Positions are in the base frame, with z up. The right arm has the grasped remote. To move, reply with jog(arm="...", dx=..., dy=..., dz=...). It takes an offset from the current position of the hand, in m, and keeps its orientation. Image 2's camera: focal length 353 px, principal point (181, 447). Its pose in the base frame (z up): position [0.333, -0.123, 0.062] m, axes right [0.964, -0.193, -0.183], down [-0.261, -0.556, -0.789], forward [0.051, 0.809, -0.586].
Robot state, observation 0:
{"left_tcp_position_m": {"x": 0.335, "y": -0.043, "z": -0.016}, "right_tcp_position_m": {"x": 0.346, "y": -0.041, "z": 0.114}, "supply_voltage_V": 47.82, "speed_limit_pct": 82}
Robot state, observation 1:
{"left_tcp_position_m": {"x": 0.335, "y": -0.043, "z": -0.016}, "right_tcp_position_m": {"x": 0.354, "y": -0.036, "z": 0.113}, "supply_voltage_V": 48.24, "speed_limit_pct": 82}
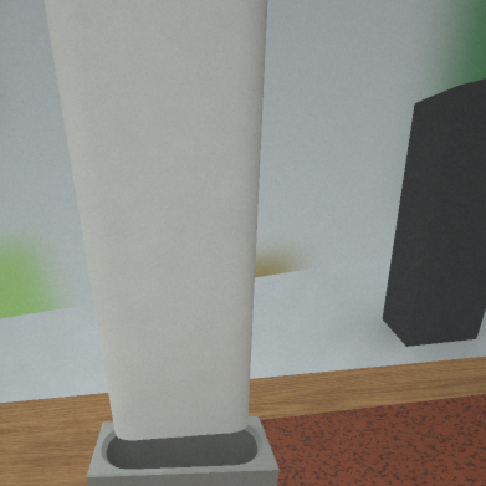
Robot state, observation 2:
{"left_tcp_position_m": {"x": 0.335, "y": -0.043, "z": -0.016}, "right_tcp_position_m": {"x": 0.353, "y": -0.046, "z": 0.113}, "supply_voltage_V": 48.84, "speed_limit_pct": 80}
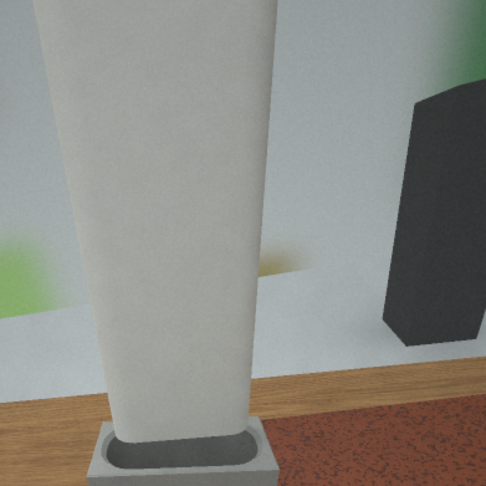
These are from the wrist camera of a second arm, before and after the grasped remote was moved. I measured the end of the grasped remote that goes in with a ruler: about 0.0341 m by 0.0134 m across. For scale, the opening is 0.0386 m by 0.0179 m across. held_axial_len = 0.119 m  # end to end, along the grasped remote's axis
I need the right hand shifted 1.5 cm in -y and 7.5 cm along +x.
jog(arm="right", dx=0.075, dy=-0.015, dz=0.000)
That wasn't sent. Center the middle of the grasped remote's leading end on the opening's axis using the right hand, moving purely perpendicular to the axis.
jog(arm="right", dx=-0.001, dy=-0.004, dz=0.000)
